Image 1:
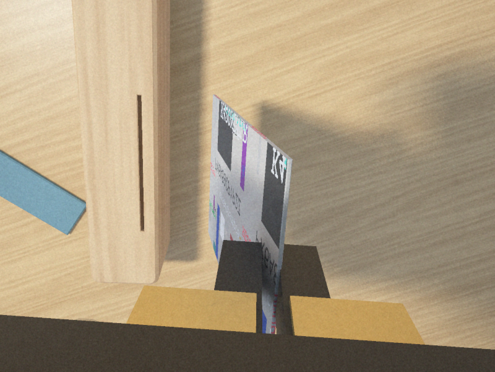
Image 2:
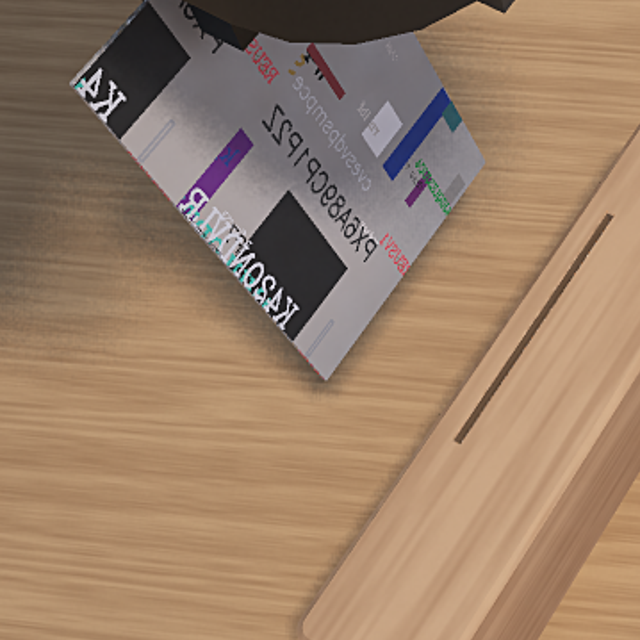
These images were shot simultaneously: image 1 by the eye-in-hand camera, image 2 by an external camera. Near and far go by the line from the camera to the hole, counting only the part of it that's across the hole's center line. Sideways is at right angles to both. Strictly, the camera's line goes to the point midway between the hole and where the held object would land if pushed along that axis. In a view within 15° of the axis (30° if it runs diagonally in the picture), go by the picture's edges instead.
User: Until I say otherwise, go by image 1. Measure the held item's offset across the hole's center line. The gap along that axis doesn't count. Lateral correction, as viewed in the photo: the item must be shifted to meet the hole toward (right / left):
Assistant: Left
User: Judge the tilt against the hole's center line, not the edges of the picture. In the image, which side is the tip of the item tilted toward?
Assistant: Left
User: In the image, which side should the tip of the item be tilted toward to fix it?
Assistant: Right
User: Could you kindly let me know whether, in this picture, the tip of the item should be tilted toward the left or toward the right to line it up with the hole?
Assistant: The tip should be tilted toward the right.
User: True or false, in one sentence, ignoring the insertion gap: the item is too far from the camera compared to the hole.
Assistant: False, it is not too far from the camera.
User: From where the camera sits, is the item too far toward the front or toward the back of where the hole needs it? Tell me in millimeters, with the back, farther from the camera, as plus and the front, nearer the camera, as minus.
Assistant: -12 mm
